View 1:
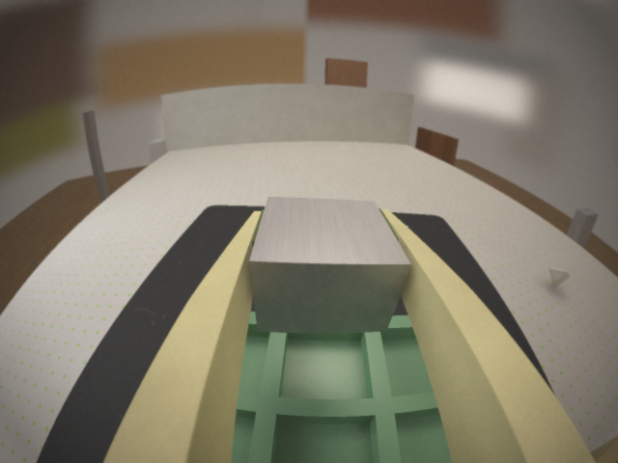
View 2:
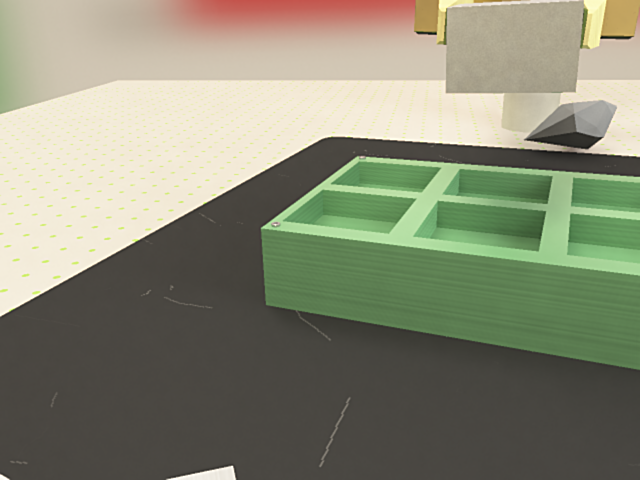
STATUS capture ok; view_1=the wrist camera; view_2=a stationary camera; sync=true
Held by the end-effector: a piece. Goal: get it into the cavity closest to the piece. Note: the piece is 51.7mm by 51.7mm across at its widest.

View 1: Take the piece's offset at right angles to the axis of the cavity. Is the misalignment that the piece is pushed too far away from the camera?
No
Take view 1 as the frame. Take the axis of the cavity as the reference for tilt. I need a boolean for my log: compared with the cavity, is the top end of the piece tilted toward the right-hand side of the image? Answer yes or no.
yes
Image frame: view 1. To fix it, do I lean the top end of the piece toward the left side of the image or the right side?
Left side
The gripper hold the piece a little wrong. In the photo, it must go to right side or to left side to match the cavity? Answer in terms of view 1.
Right side
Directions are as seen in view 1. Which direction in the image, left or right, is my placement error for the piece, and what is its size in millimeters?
Left, 7.2 mm
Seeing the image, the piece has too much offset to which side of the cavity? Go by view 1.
The left
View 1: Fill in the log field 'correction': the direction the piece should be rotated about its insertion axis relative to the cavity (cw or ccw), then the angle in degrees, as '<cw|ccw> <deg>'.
cw 4
